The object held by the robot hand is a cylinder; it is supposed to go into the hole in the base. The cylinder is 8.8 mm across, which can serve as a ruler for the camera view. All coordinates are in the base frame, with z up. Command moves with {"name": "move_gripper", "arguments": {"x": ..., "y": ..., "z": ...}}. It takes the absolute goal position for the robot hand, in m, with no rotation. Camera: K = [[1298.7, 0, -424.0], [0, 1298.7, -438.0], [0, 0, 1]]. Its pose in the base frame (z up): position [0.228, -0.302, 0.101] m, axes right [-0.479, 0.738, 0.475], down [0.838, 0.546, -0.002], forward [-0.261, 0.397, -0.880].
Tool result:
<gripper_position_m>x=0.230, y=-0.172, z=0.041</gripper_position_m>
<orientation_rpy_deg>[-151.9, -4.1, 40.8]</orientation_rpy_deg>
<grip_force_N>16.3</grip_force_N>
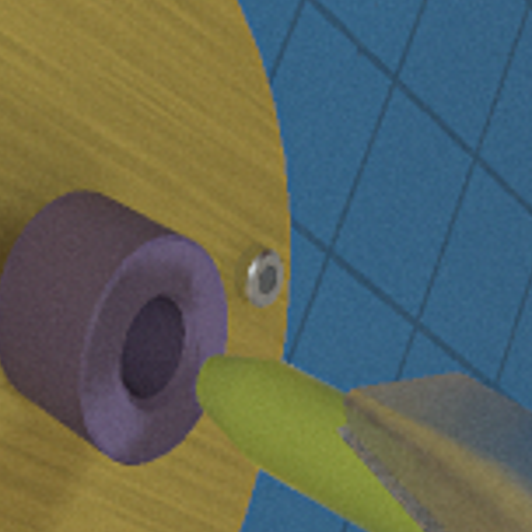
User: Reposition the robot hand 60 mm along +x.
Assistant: {"name": "move_gripper", "arguments": {"x": 0.290, "y": -0.172, "z": 0.041}}
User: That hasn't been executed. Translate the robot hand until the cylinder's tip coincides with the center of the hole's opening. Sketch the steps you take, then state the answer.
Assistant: Now at x=0.230, y=-0.172, z=0.041
Move by x=0.000, y=0.000, z=-0.006
x: 0.230 + 0.000 = 0.230
y: -0.172 + 0.000 = -0.172
z: 0.041 - 0.006 = 0.035
Answer: {"name": "move_gripper", "arguments": {"x": 0.230, "y": -0.172, "z": 0.035}}
